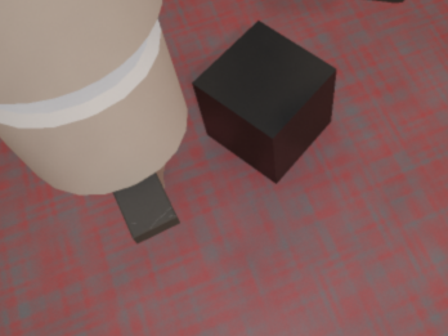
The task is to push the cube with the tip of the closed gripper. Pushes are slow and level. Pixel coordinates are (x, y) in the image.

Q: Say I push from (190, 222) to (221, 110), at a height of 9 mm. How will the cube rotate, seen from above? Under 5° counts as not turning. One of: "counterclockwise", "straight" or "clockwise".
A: clockwise

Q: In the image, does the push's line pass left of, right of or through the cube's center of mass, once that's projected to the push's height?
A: Left of it

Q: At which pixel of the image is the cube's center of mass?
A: (267, 104)

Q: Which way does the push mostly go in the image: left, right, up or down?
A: up
